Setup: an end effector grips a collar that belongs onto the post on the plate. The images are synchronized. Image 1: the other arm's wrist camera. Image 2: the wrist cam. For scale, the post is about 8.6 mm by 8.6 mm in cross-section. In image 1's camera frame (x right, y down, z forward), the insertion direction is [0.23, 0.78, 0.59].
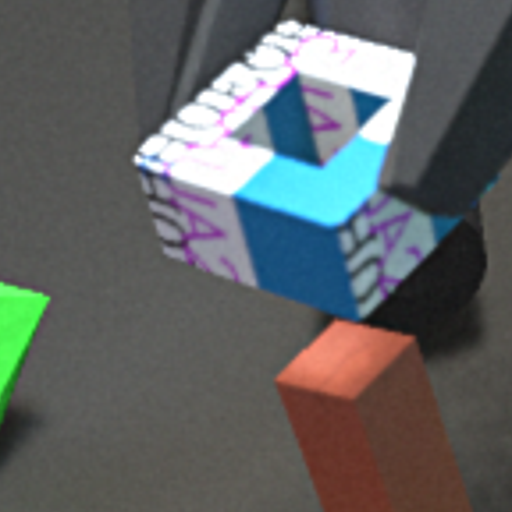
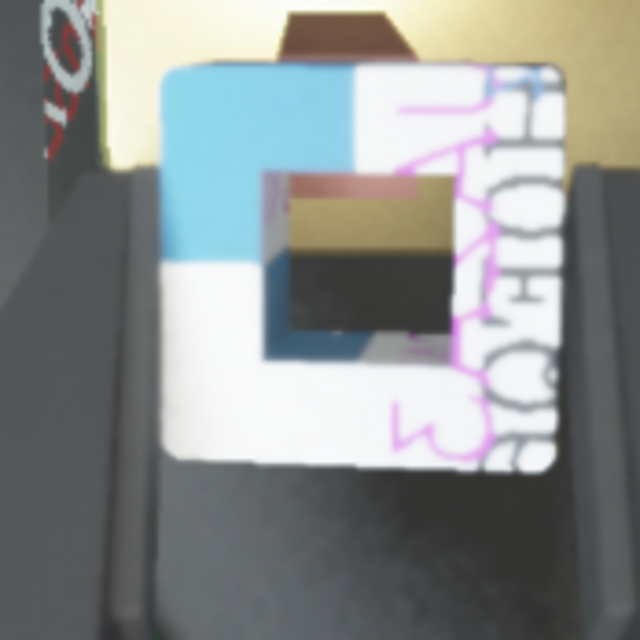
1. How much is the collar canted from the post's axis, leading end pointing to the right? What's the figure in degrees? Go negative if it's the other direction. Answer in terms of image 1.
-4
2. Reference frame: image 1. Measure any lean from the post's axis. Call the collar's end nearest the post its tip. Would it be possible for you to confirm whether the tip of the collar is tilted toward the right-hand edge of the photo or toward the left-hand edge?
It is tilted toward the left-hand edge.
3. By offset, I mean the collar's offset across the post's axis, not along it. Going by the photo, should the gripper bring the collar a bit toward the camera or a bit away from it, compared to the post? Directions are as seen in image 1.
A bit toward the camera, 4.8 mm.
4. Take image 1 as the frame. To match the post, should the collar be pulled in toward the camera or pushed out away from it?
Pulled in
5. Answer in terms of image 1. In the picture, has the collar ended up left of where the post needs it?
No
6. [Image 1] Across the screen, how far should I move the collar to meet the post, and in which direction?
3.0 mm to the left
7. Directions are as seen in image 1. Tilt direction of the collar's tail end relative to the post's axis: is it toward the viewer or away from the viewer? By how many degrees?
8° toward
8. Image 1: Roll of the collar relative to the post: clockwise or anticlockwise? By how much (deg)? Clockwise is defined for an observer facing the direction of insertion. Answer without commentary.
0°
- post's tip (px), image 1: (344, 358)
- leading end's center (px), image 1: (334, 216)
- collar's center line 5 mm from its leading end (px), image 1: (322, 167)
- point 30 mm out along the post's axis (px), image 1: (232, 41)
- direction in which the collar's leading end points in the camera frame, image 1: [0.13, 0.72, 0.68]
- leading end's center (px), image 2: (378, 244)
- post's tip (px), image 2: (347, 127)
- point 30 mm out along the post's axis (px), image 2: (358, 199)
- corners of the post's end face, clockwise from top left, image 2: (275, 55), (418, 55), (417, 197), (276, 197)
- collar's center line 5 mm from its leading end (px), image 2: (368, 256)
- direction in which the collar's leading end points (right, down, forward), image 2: [0.13, -0.18, 0.97]
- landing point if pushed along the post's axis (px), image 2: (372, 216)
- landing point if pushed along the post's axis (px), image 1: (368, 317)
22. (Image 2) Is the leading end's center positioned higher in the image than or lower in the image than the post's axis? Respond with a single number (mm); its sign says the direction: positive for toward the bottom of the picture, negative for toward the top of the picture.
5.4
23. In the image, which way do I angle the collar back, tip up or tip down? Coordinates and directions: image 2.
Tip up
